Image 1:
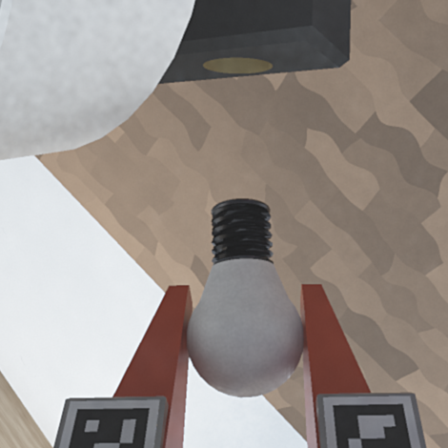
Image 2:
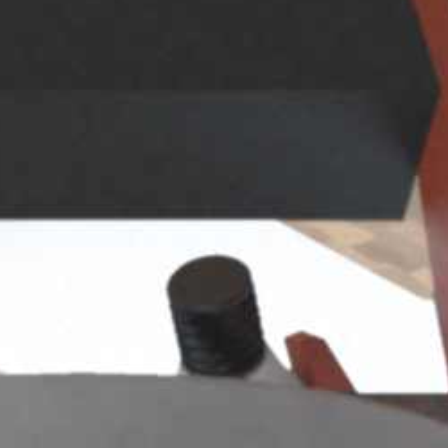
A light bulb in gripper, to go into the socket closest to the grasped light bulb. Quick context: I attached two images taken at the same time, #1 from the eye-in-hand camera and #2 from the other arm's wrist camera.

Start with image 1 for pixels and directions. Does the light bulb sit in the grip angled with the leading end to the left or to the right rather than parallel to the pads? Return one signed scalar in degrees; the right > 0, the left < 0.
-2
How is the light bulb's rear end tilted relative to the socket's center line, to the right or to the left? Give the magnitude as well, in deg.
right, 1°
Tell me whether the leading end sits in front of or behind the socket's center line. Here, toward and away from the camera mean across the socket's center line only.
in front
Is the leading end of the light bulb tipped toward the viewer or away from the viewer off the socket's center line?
away
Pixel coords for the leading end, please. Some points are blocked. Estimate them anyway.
[240, 209]
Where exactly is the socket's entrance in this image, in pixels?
[238, 66]
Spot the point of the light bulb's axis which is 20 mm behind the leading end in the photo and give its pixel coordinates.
[244, 294]
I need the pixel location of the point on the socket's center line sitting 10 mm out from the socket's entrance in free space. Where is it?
[238, 112]
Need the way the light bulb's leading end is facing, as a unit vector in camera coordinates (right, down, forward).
[-0.05, -0.97, 0.24]
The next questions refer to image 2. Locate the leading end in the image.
[208, 279]
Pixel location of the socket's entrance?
[207, 129]
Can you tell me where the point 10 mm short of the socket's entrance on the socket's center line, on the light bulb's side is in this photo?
[204, 176]
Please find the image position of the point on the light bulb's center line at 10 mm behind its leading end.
[219, 332]
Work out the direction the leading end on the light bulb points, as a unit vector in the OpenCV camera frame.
[-0.20, -0.93, -0.32]
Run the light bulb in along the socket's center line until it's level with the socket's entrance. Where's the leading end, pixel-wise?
[218, 144]
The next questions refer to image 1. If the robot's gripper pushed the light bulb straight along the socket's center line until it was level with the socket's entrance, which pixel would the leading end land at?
[238, 63]
